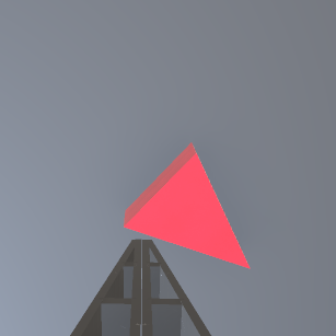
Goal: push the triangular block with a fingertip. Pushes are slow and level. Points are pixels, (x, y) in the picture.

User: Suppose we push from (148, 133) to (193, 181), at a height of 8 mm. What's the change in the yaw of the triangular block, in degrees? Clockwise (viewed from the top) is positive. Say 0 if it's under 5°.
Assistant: 24
